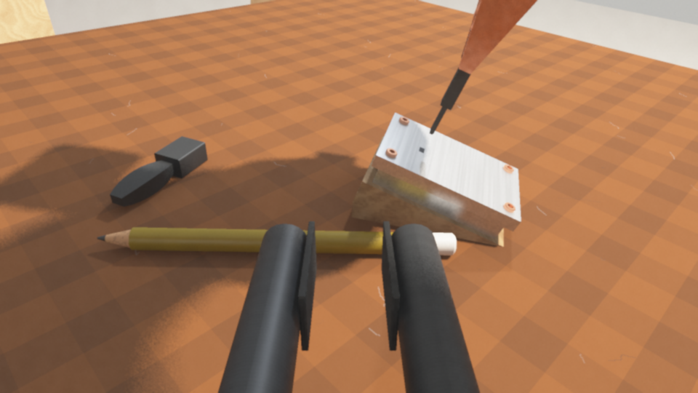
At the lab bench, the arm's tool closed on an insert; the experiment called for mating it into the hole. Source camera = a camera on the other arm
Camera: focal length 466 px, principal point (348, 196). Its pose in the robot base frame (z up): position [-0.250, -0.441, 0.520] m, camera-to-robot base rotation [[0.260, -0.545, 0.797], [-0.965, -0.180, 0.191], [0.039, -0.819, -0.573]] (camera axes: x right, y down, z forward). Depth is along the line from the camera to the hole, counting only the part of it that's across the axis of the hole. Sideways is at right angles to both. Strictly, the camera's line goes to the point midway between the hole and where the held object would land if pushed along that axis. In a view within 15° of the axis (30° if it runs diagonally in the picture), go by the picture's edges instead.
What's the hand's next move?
It's lined up and straight, so guide it straight in.

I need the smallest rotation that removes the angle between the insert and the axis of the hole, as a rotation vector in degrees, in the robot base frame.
[0, 0, 0]

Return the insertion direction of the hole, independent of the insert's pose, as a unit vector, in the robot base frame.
[0.00, 0.30, -0.95]

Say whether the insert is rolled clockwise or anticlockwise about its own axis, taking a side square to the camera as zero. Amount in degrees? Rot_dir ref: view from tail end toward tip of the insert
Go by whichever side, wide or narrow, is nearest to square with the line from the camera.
Hard to tell from this view: somewhere between 9° clockwise and 46° anticlockwise. A closer look or another angle would help.

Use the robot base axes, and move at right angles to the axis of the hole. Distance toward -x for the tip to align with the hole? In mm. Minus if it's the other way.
0.0

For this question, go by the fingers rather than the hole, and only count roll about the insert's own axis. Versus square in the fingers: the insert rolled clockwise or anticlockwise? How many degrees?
Can't tell exactly from this view: somewhere between 42° clockwise and 13° anticlockwise. I'd look again from closer, or from another side.

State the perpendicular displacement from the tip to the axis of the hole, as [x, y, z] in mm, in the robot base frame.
[0.0, 0.0, 0.0]
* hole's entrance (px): (421, 150)
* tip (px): (431, 132)
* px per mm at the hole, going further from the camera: 1.1
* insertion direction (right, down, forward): [-0.33, 0.73, 0.60]
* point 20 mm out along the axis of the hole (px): (442, 112)
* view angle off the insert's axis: 64°
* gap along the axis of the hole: 9.4 mm
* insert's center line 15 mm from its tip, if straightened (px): (446, 103)
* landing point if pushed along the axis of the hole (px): (421, 150)
